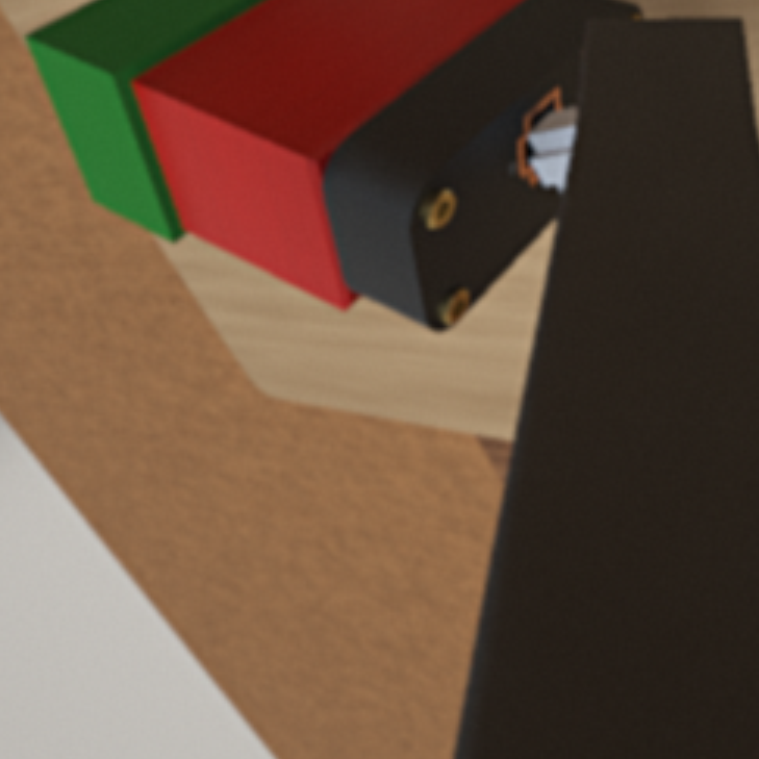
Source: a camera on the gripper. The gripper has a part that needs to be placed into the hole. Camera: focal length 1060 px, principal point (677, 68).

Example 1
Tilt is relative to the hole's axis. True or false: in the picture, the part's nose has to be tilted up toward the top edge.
True
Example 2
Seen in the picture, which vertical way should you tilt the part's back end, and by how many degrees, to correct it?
Down, 21°
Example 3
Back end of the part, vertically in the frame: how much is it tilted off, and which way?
21°, up
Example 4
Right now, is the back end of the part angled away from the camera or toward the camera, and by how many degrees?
Toward the camera, 23 degrees
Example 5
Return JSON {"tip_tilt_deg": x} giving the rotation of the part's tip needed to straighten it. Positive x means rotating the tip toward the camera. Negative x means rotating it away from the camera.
{"tip_tilt_deg": 23}
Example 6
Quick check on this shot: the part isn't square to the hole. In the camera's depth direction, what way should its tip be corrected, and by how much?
Toward the camera, 23°
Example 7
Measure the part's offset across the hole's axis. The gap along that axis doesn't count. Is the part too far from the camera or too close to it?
Too close to the camera, by 2 mm.
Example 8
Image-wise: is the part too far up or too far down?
Too far down
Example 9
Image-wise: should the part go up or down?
Up
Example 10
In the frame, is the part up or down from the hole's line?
It's down from the line in the frame.
